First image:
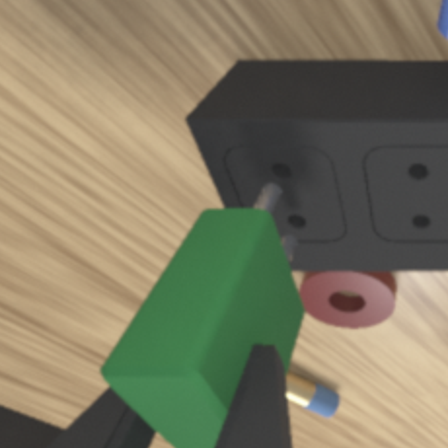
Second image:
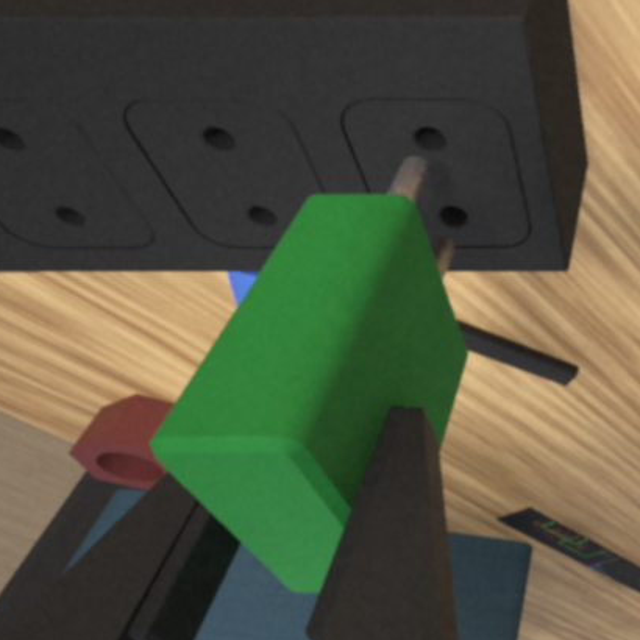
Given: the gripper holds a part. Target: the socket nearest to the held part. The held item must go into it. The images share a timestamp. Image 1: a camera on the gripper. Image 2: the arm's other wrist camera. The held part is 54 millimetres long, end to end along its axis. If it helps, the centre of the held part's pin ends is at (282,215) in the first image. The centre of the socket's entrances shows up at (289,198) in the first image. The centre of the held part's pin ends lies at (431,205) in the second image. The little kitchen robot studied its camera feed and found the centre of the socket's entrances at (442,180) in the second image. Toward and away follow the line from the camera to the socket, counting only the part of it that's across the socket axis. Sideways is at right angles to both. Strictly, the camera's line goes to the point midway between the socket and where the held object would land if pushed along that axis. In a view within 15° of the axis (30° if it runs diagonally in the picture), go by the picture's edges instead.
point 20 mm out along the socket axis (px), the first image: (266,251)
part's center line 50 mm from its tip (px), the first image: (199,405)
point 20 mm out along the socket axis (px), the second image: (406,262)
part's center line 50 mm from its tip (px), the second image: (305,498)
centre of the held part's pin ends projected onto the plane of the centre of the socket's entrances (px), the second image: (442,180)
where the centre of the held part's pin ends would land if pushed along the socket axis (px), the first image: (289,198)
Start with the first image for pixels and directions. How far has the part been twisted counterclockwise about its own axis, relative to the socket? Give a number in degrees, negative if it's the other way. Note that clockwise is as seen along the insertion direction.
0
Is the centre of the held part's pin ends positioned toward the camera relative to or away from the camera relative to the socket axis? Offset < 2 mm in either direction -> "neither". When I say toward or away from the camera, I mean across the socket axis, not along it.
neither
